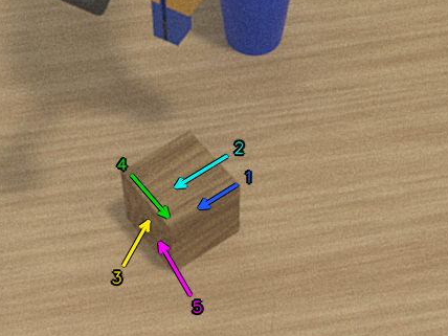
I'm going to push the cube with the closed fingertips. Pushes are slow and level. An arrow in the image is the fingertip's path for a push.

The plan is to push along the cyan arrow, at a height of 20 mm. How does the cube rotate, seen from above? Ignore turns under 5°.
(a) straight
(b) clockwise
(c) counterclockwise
c
